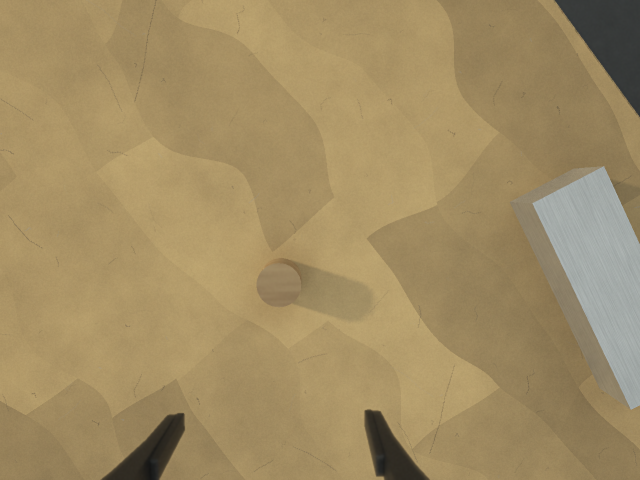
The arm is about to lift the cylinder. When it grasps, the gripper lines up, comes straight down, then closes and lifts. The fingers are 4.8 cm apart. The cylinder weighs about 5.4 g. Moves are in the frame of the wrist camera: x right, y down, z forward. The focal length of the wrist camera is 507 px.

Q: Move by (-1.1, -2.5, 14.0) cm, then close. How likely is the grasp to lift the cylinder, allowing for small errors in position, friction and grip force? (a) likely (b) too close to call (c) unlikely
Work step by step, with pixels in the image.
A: Open fingertips: (233, 283) and (321, 282)
Their height above the table: 1.4 cm
Way in: clear.
The fingers overlap it by 0.6 cm from their tips.
Width at the pads: 2.3 cm
Once gripped, the pads press on it head-on.
Weight: about 5.4 g
Center of mass: (280, 281), 0.0 cm horizontally from the middle of where it's gripped
The pads can hold that.
Answer: a

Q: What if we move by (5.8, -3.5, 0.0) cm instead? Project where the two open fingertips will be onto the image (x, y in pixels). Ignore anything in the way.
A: (402, 288) and (580, 286)

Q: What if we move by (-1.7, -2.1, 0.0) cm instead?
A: (123, 340) and (302, 338)

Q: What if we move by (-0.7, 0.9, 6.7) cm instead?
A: (211, 383) and (331, 381)

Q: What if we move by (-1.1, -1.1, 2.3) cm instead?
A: (168, 360) and (322, 358)

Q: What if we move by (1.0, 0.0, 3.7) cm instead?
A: (243, 381) and (384, 379)
